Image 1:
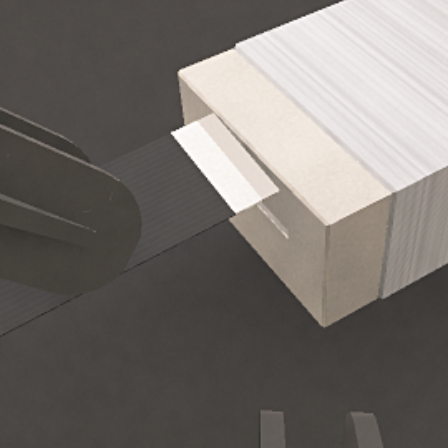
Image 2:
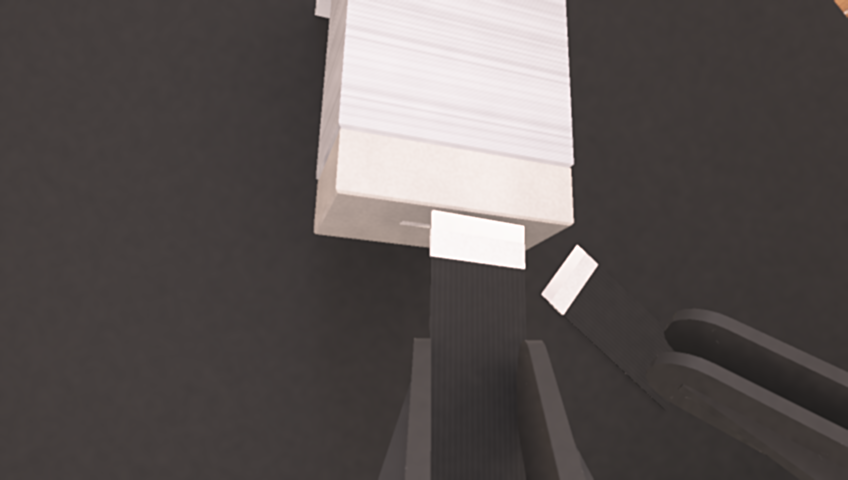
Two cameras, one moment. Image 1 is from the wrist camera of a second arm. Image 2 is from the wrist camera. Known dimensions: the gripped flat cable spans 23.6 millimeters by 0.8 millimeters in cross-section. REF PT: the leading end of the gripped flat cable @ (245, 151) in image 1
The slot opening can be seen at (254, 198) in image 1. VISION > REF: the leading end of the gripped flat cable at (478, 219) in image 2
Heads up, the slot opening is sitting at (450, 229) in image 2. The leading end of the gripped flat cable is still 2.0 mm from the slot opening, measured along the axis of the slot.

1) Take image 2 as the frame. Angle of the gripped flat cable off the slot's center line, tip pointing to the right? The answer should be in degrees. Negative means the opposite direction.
0

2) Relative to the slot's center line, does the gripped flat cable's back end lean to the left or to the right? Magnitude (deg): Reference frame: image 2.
0°

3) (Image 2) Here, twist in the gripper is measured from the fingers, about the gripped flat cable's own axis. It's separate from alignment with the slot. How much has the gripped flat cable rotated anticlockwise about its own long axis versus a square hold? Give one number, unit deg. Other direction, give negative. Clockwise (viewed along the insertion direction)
-26

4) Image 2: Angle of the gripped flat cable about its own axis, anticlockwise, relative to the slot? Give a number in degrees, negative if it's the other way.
-8

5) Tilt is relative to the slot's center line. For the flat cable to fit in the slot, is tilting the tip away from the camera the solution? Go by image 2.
Yes

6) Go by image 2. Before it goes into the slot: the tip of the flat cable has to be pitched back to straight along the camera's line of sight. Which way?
Away from the lens

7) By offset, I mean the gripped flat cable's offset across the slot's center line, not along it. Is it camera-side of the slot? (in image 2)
Yes.

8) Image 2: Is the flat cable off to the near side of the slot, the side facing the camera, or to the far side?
near
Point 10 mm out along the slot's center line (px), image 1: (213, 217)
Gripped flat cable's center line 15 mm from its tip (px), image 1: (180, 183)
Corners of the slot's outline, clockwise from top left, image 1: (223, 161), (286, 230), (286, 237), (224, 168)
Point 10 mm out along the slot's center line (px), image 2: (450, 268)
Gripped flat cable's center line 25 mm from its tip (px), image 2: (479, 331)
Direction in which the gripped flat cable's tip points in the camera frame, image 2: [0.02, -0.96, 0.27]
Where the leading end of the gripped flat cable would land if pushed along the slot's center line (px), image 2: (478, 210)
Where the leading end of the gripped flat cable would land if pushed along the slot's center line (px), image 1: (254, 147)

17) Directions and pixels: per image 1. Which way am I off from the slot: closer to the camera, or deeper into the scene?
Closer to the camera.

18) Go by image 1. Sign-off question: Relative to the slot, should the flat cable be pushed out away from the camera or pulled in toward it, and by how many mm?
Out away from the camera, 11.7 mm
